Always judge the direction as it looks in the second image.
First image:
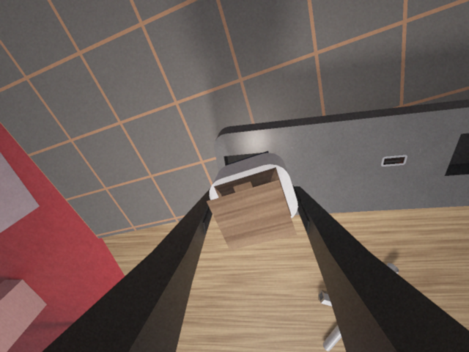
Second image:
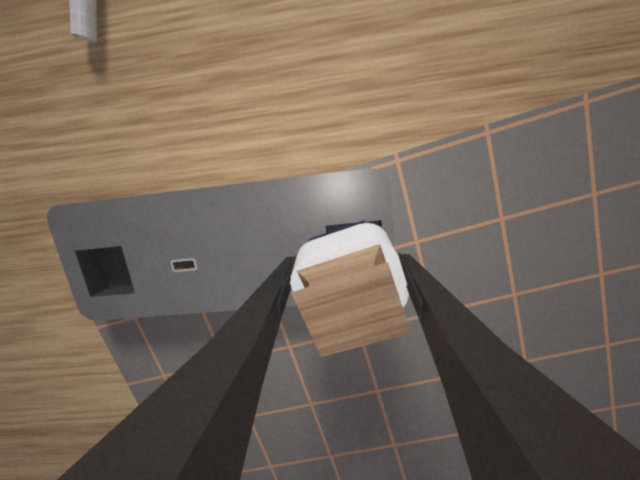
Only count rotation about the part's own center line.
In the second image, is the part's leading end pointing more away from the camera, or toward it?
Away
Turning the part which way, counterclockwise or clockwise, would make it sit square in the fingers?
Clockwise
